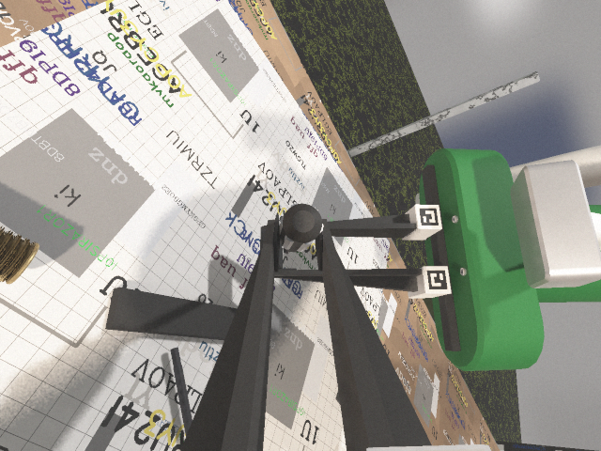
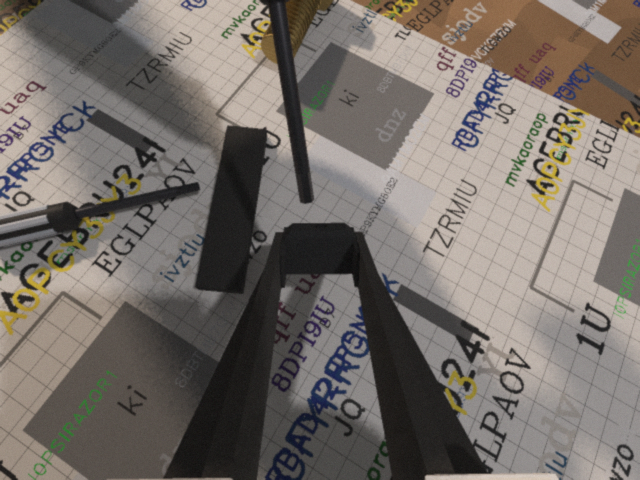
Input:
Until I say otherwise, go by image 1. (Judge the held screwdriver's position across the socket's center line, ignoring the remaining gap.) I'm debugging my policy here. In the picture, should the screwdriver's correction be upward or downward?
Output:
Upward
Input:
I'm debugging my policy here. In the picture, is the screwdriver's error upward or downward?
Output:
Downward
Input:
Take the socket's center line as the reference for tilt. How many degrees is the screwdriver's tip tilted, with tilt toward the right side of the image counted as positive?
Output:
-5°
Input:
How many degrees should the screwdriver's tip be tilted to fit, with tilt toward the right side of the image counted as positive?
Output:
5°
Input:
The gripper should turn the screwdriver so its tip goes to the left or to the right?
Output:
So the tip goes to the right.
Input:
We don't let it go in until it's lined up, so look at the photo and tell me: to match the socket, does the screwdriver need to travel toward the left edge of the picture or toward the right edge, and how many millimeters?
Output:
Toward the left edge, 10.9 mm
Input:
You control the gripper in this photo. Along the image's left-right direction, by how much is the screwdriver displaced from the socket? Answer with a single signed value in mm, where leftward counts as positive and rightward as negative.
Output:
-10.9 mm
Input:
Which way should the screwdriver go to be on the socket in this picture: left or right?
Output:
left
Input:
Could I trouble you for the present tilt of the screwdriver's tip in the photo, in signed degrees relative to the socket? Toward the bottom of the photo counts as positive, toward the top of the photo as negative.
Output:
-8°
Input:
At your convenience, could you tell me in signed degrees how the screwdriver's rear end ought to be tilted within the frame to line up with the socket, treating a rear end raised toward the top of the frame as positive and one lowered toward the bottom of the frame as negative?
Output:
+8°
